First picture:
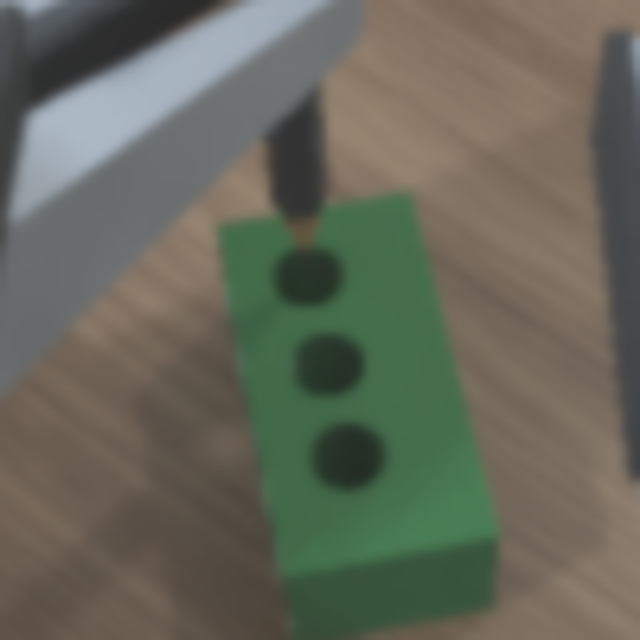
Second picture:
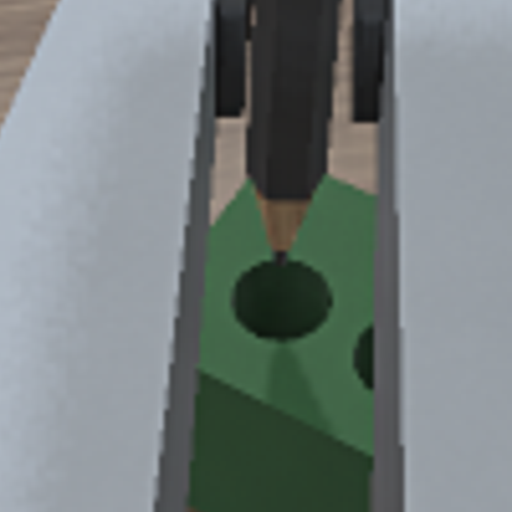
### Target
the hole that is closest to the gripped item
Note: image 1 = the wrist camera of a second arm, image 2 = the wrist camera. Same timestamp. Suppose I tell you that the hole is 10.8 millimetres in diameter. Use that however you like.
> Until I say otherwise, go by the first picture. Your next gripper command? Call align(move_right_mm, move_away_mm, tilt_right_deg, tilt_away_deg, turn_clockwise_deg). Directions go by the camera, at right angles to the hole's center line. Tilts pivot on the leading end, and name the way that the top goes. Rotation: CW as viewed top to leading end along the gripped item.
align(0.2, -0.3, 0, 2, 0)
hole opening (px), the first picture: (308, 276)
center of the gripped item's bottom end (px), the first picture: (305, 252)
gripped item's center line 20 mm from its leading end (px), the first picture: (298, 176)
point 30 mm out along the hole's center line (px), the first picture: (299, 157)
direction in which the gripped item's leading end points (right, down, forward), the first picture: [0.00, 0.60, 0.80]
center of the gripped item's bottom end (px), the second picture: (279, 263)
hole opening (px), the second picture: (281, 299)
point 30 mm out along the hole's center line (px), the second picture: (289, 104)
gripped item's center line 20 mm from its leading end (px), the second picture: (288, 136)
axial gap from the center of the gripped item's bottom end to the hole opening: 0.006 m
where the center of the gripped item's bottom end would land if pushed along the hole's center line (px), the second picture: (278, 299)
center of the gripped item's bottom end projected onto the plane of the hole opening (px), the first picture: (306, 274)
